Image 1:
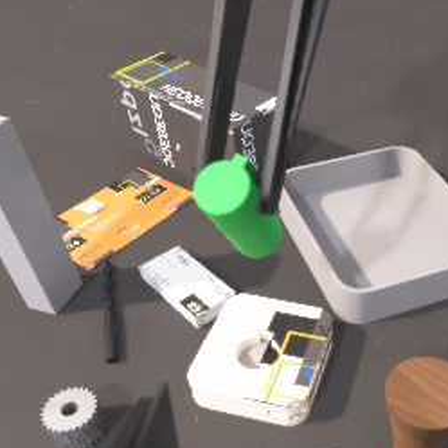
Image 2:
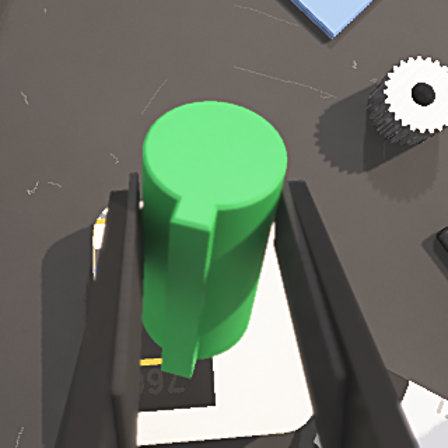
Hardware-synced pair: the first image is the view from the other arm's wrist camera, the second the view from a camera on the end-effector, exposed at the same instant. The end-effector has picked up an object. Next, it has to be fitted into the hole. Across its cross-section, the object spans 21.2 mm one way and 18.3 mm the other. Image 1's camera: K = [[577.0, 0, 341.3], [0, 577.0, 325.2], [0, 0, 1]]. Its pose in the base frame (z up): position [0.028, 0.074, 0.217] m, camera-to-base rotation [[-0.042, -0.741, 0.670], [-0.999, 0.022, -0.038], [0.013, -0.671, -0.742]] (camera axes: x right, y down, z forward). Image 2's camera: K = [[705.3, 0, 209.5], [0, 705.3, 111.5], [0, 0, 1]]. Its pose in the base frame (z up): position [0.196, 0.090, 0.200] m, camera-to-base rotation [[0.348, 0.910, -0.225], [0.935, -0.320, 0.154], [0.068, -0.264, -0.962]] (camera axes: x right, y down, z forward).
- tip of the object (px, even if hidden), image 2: (195, 307)
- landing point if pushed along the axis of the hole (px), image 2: (183, 306)
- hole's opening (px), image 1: (257, 352)
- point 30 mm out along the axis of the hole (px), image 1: (251, 306)
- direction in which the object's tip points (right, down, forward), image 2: [-0.08, 0.71, 0.70]
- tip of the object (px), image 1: (258, 235)
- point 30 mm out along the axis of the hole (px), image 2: (214, 291)
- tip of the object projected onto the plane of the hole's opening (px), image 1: (272, 350)
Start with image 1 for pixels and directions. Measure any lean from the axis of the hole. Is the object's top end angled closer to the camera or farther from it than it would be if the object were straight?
It's angled closer to the camera.
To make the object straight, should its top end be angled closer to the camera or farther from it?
It should be angled farther from the camera.
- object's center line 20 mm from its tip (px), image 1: (241, 212)
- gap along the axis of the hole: 67.0 mm
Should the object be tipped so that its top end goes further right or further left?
right
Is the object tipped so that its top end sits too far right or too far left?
left
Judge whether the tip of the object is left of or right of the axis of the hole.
right
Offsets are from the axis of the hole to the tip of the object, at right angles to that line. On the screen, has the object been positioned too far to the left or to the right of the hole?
It has been positioned too far to the right.
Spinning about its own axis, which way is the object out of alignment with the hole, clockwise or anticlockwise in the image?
It's out clockwise.
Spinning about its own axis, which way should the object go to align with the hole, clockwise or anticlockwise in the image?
It should go anticlockwise.
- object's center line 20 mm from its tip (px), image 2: (204, 236)
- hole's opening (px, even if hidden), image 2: (205, 294)
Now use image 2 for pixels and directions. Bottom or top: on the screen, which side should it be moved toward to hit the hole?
top
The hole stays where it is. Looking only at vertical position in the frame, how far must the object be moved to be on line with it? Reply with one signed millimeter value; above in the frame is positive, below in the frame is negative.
+3.2 mm
